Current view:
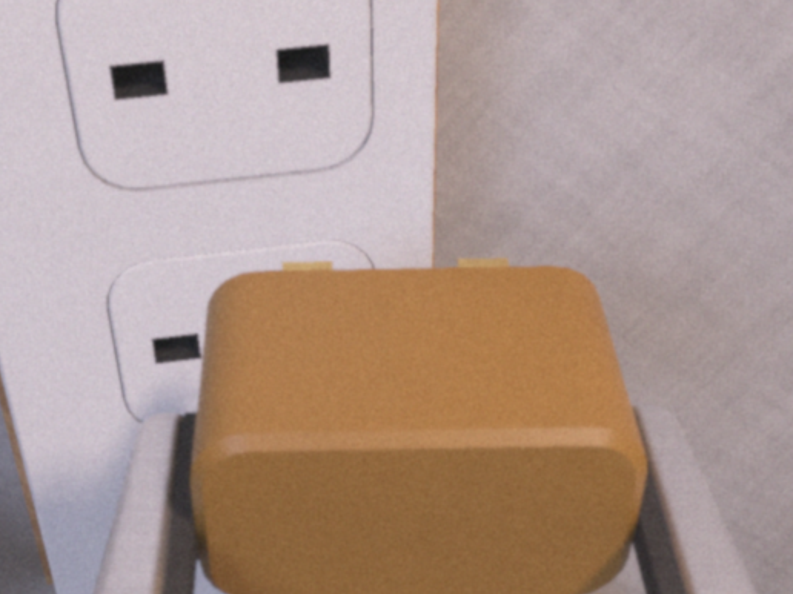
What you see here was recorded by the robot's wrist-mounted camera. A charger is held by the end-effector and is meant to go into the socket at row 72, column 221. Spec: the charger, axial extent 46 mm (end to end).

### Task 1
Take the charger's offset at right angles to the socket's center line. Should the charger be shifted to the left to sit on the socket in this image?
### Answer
Yes

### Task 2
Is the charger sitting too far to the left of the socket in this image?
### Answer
No

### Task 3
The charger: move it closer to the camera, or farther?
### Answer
Closer

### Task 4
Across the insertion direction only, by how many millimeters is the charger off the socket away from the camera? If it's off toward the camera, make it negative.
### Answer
+19.6 mm

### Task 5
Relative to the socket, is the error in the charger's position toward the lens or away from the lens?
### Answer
Away from the lens

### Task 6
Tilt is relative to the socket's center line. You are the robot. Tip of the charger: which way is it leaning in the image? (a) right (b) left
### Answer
a

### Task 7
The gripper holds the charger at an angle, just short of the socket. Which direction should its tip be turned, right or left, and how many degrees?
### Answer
Left, 8 degrees
